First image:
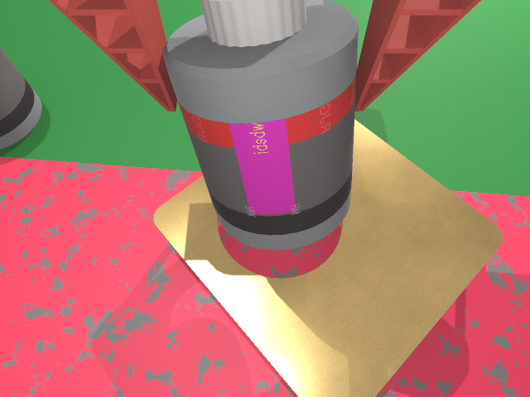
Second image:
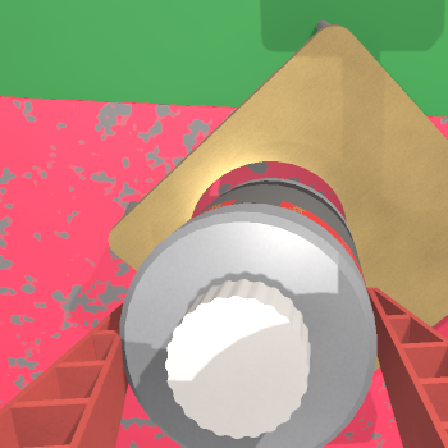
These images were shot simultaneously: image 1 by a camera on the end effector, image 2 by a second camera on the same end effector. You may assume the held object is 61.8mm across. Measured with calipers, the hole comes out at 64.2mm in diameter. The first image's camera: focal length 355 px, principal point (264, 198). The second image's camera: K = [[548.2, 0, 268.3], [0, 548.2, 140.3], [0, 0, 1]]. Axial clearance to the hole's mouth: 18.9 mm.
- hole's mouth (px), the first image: (279, 216)
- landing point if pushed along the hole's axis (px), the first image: (280, 216)
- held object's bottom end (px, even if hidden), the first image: (282, 199)
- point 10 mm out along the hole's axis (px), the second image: (270, 247)

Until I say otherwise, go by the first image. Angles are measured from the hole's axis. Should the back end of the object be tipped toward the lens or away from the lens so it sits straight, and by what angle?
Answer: Toward the lens, 16°
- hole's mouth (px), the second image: (268, 234)
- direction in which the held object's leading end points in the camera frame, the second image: [0.09, -0.04, 0.99]

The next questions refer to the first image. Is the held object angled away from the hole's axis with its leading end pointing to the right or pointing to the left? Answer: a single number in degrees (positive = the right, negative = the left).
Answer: 9

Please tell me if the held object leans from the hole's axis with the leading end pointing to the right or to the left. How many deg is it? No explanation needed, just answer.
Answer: right, 9°
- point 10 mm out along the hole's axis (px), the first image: (280, 207)
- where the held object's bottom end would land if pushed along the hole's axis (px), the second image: (270, 234)
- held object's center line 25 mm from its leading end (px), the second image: (266, 279)
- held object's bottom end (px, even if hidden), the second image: (272, 259)
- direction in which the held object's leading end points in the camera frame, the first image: [0.14, 0.71, 0.69]
